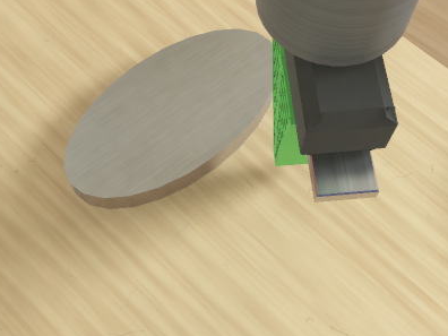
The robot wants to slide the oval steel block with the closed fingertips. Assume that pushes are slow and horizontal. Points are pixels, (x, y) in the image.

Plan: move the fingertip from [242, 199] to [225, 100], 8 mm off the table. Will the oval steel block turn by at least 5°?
Yes.
